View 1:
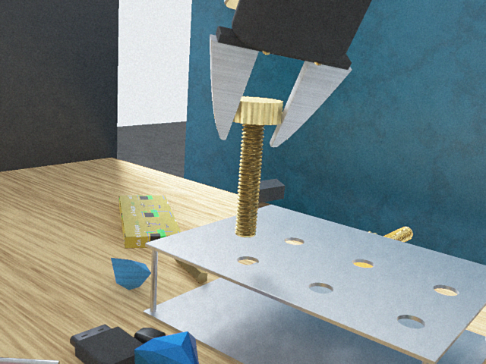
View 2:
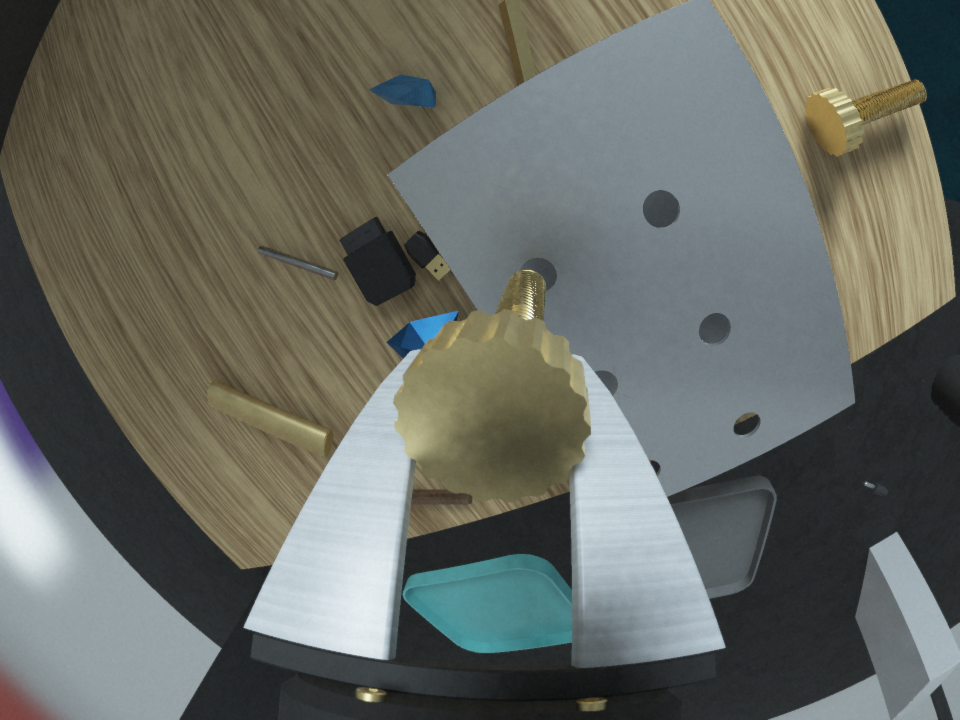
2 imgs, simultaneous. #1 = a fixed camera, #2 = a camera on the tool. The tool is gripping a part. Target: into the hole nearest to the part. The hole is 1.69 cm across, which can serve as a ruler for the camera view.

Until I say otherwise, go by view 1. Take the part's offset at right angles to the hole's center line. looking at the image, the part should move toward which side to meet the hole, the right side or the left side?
the right side
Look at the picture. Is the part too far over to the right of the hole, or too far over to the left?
left
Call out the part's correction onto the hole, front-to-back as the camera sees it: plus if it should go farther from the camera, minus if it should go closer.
+1.0 mm
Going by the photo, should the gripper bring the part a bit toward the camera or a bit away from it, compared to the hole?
A bit away from the camera, 1.0 mm.
